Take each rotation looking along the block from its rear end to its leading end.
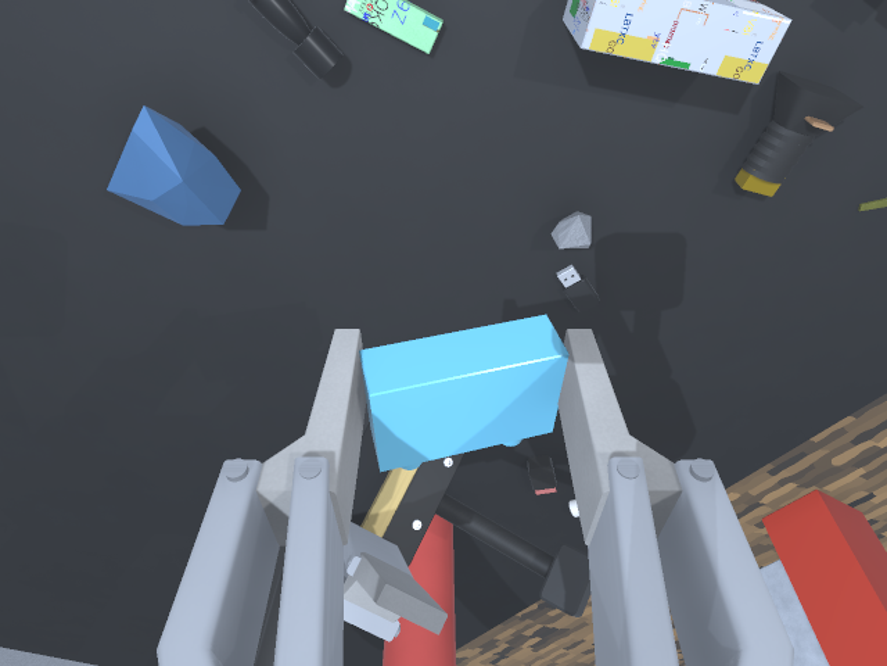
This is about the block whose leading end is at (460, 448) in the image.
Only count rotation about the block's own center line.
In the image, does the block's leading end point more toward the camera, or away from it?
Away

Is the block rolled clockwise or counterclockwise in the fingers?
Counterclockwise

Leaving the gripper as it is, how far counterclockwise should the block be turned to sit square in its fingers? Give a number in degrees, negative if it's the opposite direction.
-15
